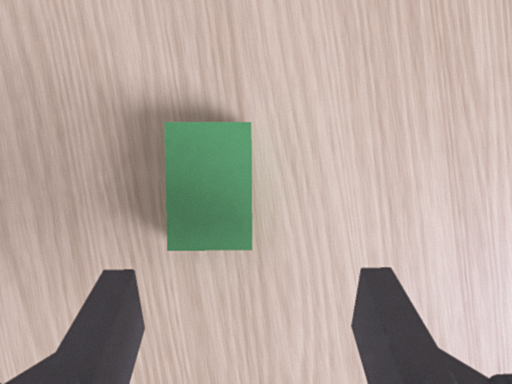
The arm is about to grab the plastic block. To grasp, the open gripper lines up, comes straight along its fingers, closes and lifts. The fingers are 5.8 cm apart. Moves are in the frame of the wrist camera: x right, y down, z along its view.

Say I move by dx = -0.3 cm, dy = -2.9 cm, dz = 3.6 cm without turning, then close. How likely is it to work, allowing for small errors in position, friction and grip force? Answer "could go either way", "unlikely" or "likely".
likely

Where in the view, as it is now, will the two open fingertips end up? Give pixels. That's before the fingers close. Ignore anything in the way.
(161, 192) and (323, 191)
